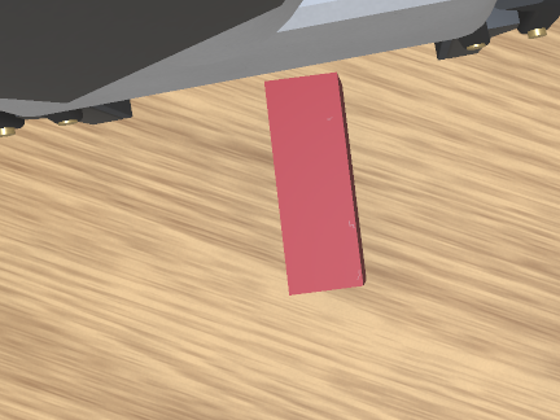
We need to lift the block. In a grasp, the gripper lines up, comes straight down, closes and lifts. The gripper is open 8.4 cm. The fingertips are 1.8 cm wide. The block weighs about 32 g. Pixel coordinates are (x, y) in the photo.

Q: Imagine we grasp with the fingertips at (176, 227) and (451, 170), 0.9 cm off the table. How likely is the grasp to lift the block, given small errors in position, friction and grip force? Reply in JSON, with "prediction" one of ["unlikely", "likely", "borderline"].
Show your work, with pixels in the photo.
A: Way in: clear.
The fingers overlap it by 2.0 cm from their tips.
Width at the pads: 2.1 cm
Once gripped, the pads press on it head-on.
Weight: about 32 g
Center of mass: (317, 184), 0.4 cm horizontally from the middle of where it's gripped
The pads can hold that.
Answer: {"prediction": "likely"}
